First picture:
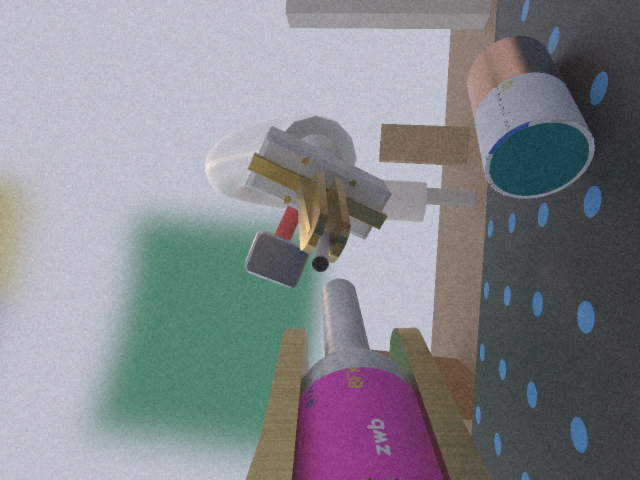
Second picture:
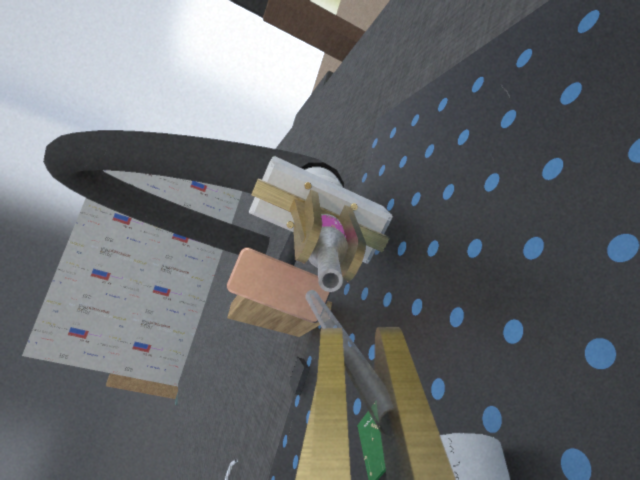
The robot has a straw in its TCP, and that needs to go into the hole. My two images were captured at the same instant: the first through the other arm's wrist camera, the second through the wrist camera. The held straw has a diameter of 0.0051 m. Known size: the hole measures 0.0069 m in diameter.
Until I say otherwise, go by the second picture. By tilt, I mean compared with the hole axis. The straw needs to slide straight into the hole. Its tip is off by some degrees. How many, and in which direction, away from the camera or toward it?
11 degrees, away from the camera.
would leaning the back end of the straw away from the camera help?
yes
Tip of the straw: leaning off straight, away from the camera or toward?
Away
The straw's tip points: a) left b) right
a
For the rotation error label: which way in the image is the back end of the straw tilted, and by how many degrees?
Right, 9°
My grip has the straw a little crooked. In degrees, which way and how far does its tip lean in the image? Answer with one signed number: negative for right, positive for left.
9°
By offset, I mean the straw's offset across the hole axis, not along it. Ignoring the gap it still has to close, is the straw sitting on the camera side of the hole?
No
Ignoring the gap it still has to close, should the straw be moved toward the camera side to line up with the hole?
Yes
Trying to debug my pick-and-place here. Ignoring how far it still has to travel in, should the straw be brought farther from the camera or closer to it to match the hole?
Closer
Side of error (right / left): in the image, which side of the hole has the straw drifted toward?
Left
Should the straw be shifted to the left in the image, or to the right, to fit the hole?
It should be shifted to the right.
